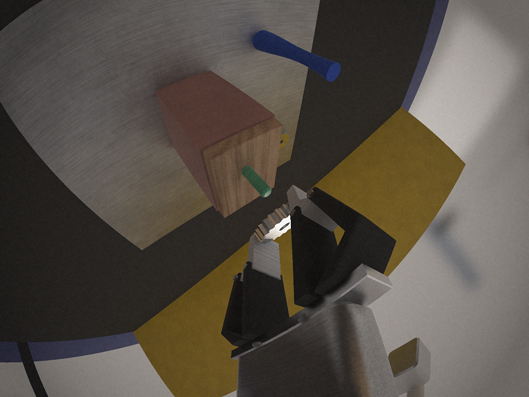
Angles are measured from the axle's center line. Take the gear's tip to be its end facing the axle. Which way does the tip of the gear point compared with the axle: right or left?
Right

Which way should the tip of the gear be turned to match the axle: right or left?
Left

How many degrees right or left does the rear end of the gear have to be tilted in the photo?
4° right.

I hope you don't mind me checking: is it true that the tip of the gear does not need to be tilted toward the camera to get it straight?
Yes

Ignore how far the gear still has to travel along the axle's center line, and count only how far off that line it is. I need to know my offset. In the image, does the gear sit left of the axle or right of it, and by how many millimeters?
Left of it, 6.5 mm

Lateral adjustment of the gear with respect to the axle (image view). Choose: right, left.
Right
